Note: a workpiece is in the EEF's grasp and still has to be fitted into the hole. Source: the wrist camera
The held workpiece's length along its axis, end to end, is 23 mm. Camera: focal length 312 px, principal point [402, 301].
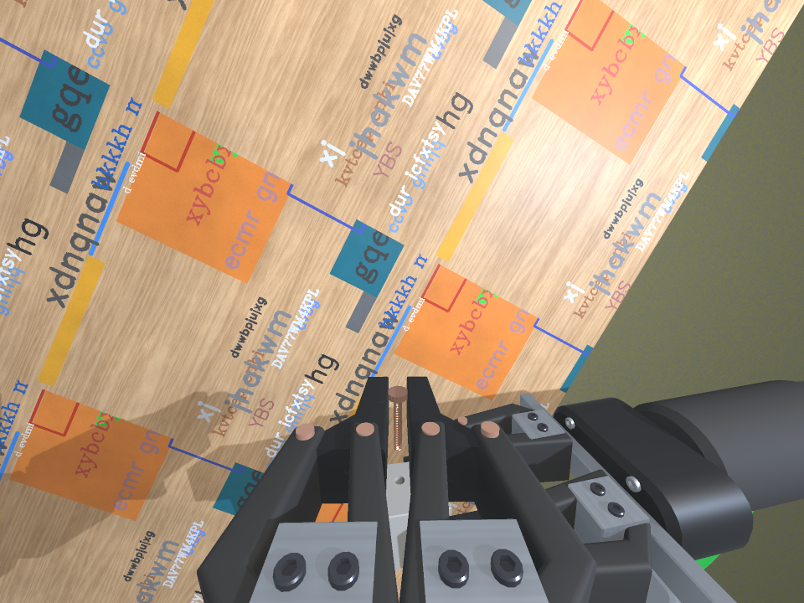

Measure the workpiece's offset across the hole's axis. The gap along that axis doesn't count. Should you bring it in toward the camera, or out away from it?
Out away from it

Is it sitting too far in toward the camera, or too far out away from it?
Too far in toward the camera
